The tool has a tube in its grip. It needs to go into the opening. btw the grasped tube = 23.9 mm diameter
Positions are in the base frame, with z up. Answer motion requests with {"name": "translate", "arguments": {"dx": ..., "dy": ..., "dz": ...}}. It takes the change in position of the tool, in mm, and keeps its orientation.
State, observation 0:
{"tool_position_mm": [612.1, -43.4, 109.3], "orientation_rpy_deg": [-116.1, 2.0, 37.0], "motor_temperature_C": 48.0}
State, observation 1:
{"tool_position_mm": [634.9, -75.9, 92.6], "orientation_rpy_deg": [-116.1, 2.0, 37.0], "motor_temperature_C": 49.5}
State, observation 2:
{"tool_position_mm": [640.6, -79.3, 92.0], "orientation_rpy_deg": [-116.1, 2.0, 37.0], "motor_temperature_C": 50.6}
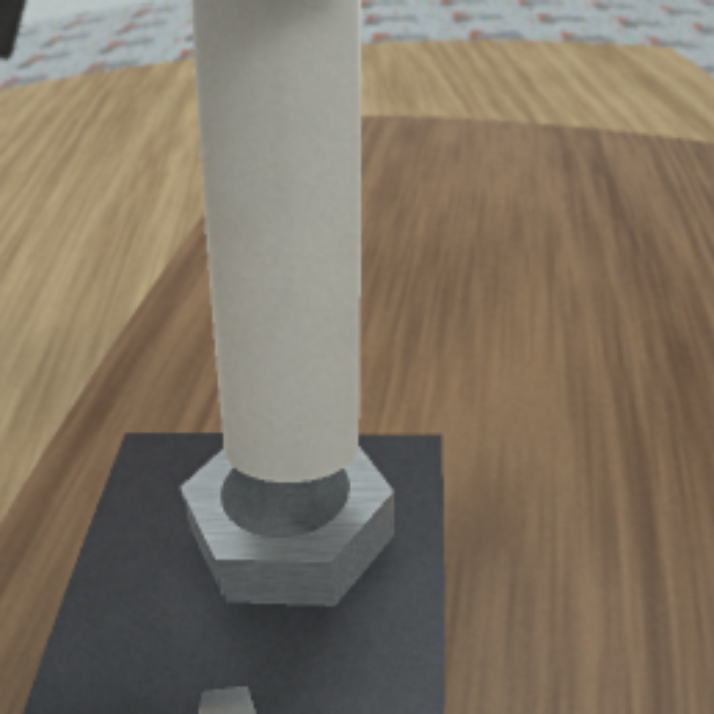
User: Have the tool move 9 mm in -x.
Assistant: {"name": "translate", "arguments": {"dx": -9.0, "dy": 0.0, "dz": 0.0}}
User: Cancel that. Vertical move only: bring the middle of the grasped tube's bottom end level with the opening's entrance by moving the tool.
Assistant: {"name": "translate", "arguments": {"dx": 0.0, "dy": 0.0, "dz": -12.5}}
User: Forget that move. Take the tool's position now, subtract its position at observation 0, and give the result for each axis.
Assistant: [28.5, -35.9, -17.3]
